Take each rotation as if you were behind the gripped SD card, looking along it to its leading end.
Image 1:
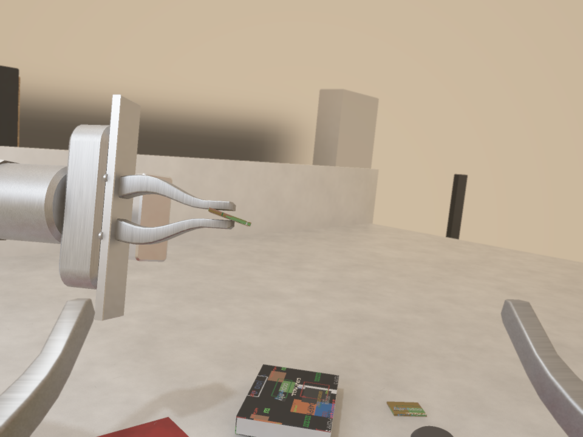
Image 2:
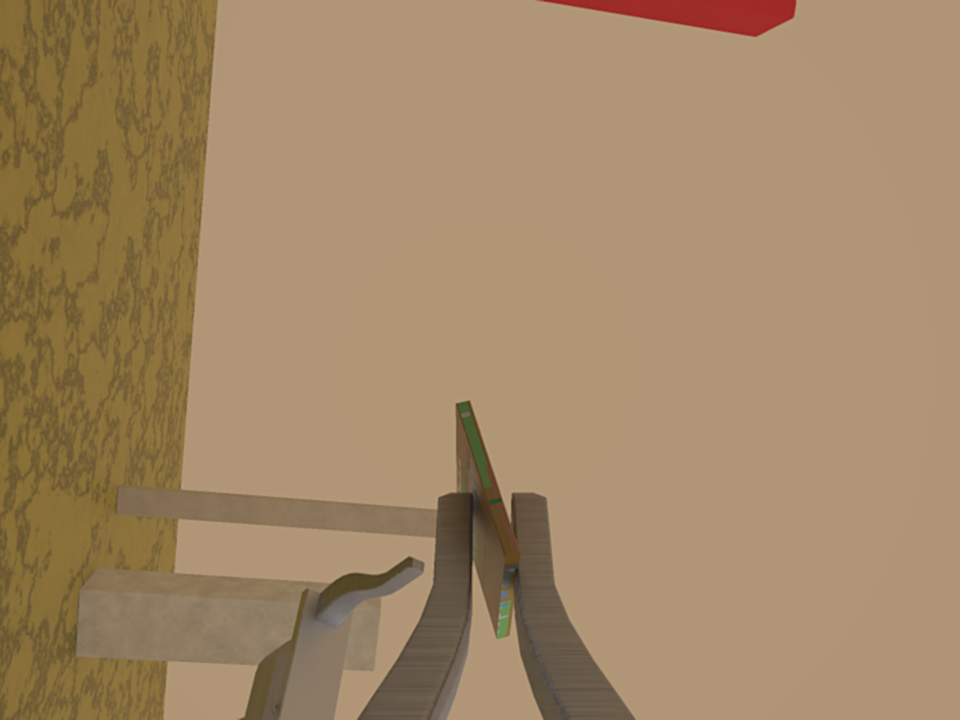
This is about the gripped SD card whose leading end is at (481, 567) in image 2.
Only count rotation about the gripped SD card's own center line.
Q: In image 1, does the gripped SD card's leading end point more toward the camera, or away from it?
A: Toward
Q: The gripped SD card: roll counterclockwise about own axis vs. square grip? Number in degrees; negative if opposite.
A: 16
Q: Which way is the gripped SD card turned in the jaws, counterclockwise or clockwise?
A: Counterclockwise
